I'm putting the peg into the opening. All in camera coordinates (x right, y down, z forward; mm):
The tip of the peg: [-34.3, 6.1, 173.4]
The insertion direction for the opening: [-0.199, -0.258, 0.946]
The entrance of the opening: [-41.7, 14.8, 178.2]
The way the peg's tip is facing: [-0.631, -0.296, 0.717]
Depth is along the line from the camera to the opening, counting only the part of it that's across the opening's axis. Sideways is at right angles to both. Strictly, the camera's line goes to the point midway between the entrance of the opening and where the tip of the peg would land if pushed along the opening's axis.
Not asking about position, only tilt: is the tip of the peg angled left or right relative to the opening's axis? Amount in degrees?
left, 28°
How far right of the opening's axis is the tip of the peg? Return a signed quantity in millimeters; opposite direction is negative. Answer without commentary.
6
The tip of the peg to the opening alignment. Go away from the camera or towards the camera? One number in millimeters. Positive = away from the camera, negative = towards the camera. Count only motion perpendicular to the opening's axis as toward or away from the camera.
10
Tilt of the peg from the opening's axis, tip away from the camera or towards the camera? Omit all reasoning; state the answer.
towards
